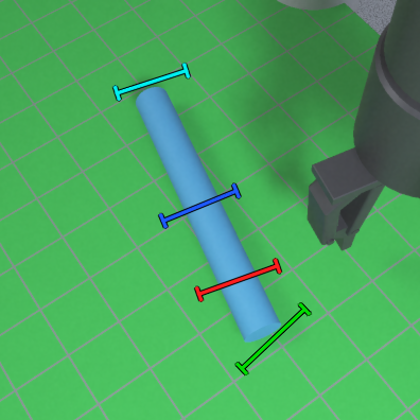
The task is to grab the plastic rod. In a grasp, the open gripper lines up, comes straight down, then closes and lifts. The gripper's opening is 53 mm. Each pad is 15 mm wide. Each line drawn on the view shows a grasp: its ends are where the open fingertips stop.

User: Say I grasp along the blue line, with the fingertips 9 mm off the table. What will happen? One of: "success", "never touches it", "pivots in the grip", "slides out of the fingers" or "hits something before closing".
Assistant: success
